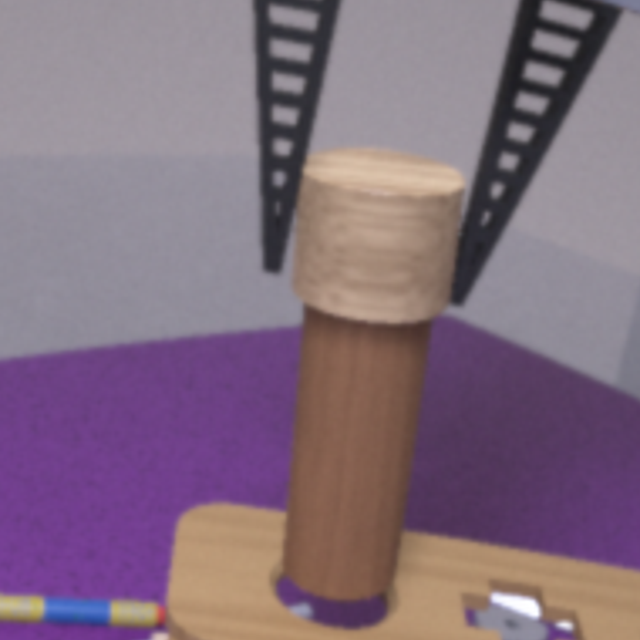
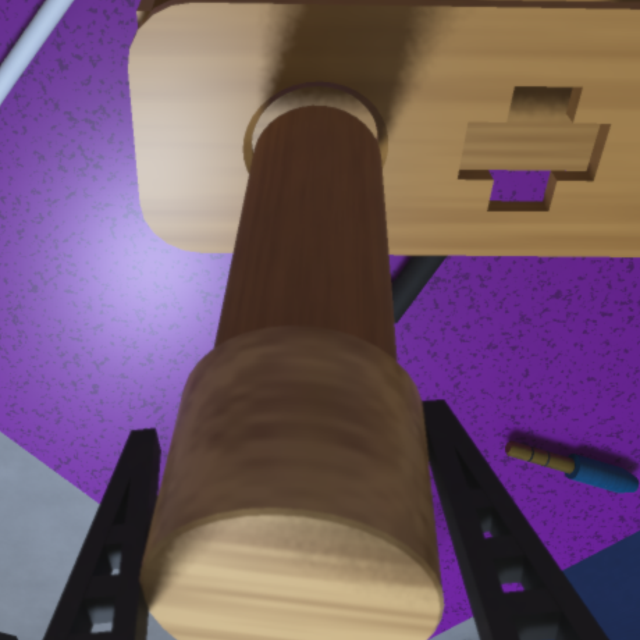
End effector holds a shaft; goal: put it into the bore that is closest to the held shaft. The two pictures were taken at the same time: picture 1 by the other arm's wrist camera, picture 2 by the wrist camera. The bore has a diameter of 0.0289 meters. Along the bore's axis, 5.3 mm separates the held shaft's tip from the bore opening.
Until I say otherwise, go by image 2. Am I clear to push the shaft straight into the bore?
No. Tilt the shaft's back end 6° right, pivoting on its leading end. Then slide it straight in.
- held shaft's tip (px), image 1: (338, 571)
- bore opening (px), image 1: (334, 588)
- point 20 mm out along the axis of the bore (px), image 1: (350, 521)
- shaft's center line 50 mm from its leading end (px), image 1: (360, 388)
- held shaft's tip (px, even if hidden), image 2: (316, 160)
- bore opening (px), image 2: (315, 149)
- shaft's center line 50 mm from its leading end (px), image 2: (307, 308)
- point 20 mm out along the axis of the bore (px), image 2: (321, 196)
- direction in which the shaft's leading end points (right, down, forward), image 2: [0.09, -0.57, 0.81]
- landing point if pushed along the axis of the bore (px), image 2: (315, 149)
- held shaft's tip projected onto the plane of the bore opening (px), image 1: (334, 588)

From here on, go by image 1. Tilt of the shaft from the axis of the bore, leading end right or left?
right
